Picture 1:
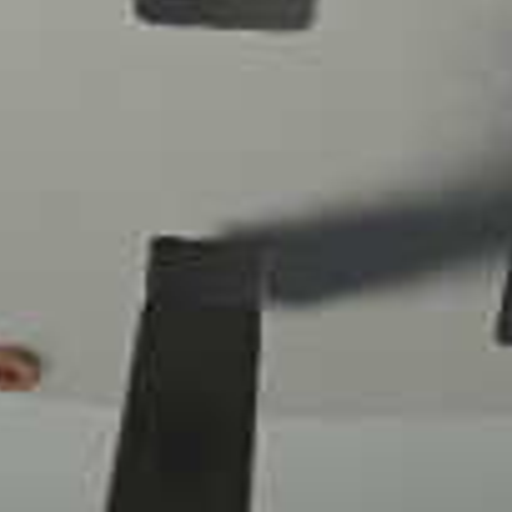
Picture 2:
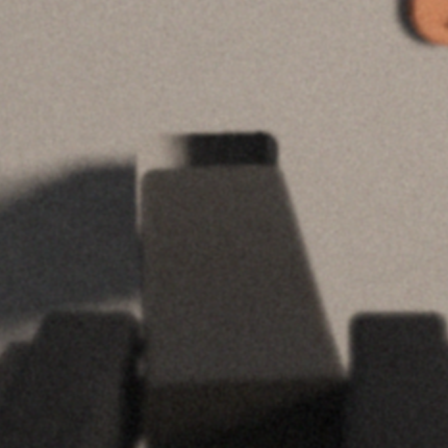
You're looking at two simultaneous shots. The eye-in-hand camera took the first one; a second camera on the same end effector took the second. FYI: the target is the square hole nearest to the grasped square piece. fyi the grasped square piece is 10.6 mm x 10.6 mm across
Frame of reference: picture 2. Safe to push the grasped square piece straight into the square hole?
Yes. It's lined up and straight, so slide it straight in.

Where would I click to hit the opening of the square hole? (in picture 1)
[205, 280]

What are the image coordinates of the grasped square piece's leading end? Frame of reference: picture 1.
[198, 343]

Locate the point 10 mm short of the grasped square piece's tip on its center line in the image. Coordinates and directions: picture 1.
[189, 419]

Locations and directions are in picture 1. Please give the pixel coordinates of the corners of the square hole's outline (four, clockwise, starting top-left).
[148, 234], [269, 242], [260, 322], [144, 314]

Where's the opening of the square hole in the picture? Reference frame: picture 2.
[208, 201]

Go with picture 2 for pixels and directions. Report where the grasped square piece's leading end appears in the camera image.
[213, 236]

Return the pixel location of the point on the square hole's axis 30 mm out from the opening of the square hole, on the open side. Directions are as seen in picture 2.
[227, 332]

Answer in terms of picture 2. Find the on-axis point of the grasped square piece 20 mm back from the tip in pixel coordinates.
[227, 328]

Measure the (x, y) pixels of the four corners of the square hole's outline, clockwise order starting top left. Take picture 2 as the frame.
[135, 134], [278, 130], [280, 266], [138, 272]

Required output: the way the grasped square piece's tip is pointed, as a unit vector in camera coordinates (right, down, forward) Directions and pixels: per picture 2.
[-0.12, -0.19, 0.97]

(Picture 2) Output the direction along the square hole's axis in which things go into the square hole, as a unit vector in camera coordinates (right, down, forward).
[-0.12, -0.19, 0.97]

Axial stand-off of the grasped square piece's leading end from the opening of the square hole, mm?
9.3 mm

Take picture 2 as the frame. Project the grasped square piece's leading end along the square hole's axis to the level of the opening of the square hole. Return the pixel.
[208, 201]

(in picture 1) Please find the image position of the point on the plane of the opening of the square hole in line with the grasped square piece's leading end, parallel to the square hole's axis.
[205, 280]

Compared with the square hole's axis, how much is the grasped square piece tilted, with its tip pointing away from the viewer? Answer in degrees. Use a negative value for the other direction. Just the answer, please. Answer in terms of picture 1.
0.0
